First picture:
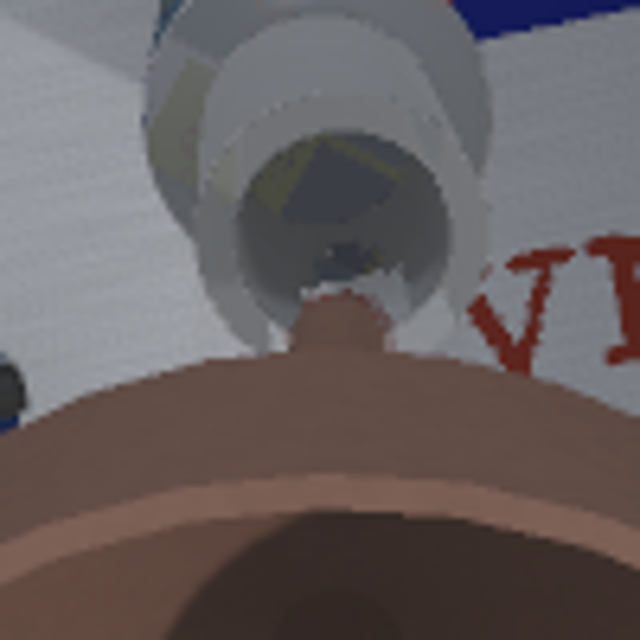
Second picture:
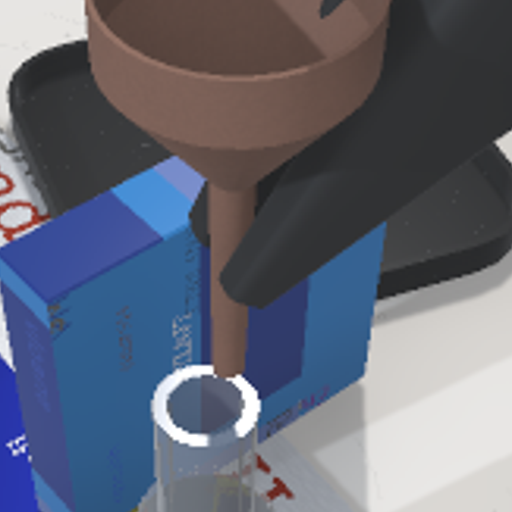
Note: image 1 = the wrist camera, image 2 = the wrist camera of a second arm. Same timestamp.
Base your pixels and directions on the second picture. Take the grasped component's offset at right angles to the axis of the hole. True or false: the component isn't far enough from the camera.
False

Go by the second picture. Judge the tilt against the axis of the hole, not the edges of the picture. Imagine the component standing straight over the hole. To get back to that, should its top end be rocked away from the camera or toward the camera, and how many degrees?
Away from the camera, 3 degrees.

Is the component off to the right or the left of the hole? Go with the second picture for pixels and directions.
It's off to the right.

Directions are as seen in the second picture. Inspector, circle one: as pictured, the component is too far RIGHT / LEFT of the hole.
Right

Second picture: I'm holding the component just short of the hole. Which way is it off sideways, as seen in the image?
Right.
